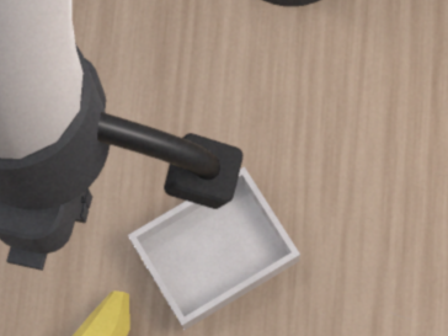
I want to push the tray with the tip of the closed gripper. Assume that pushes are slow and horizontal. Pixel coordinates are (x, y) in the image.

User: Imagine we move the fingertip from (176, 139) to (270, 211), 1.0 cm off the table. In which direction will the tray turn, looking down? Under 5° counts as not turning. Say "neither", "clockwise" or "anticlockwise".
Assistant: clockwise
